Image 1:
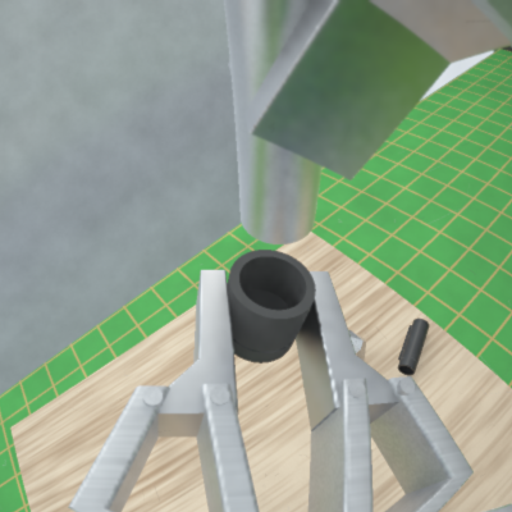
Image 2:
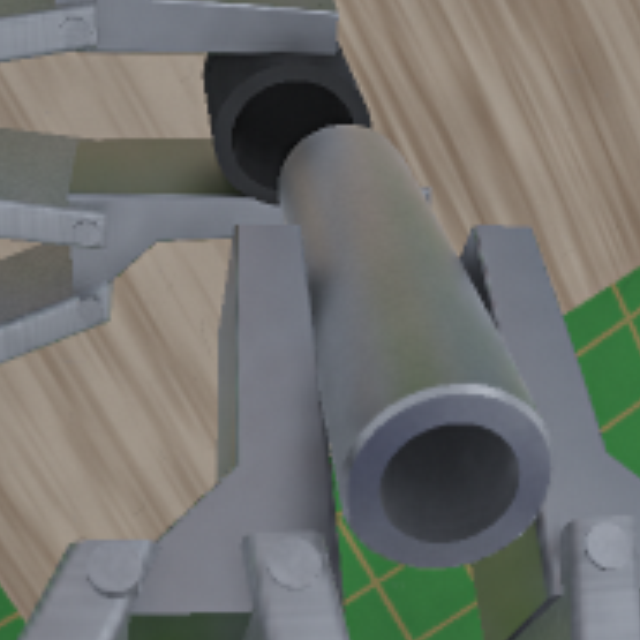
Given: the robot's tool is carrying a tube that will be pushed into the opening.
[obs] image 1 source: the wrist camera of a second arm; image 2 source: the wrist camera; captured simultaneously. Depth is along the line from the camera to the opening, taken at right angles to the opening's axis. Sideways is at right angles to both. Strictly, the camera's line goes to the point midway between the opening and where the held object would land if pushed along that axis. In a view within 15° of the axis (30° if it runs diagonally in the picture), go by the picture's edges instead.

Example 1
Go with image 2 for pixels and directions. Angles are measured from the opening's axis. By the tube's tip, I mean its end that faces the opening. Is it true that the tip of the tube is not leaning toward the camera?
Yes
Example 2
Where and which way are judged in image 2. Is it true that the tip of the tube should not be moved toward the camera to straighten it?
No
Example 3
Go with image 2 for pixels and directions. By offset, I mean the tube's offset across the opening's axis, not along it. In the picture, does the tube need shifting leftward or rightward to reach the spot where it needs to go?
It needs shifting leftward.
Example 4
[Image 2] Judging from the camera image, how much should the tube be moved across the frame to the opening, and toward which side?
4.8 mm toward the left
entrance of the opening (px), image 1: [273, 281]
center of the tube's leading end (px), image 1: [277, 216]
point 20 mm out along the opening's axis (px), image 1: [290, 227]
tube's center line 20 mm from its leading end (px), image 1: [280, 149]
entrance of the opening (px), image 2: [293, 137]
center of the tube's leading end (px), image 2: [344, 188]
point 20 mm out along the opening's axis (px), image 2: [312, 204]
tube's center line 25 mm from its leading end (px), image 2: [371, 261]
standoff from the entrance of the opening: 19.5 mm
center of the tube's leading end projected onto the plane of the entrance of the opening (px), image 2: [322, 124]
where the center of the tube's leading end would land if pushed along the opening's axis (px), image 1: [262, 269]
